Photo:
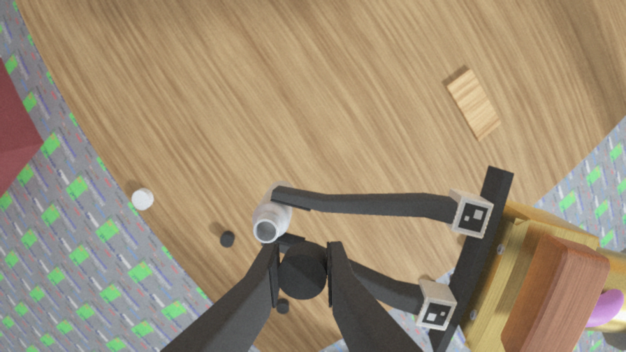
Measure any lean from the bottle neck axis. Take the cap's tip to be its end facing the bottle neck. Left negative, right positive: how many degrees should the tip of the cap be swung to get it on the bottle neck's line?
-4°
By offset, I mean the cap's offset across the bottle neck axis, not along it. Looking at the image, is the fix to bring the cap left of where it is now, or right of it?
The fix is to bring it left.
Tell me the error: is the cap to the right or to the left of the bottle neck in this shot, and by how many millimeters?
To the right, 18.1 millimeters
